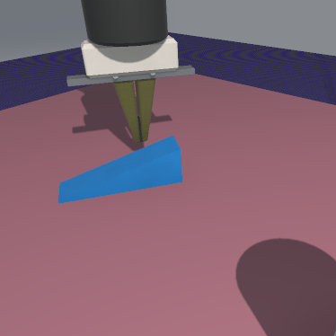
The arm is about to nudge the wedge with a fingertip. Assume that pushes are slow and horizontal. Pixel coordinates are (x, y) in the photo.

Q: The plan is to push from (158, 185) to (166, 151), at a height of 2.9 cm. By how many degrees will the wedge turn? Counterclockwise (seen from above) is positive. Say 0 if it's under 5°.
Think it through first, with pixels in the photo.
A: In the photo, it goes mostly up.
The center of mass is at (137, 170). Projected to the push's height, it's at (134, 154).
The push's line passes right of the center of mass.
Pushing up, right of the center of mass, turns it counterclockwise.
Answer: 15
